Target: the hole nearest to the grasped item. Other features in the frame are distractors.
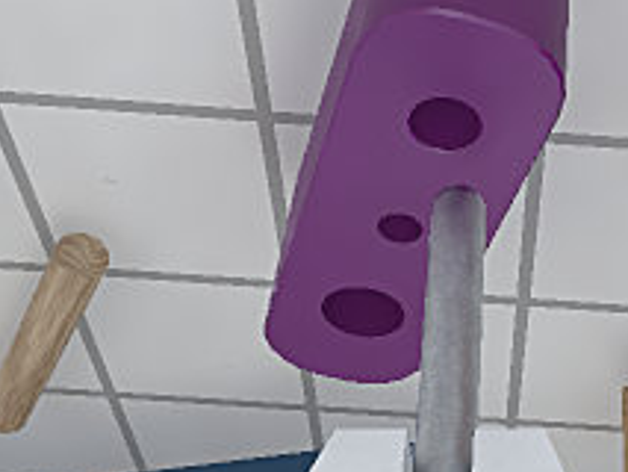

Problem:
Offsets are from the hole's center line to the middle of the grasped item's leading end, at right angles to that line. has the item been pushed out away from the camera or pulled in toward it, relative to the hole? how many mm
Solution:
pushed out away from the camera, 5.3 mm
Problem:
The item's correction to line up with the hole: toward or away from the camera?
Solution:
Toward
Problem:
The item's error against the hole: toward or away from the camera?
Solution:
Away
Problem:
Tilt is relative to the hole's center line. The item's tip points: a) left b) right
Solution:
a
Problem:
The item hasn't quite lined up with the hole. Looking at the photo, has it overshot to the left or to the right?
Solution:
It has overshot to the right.
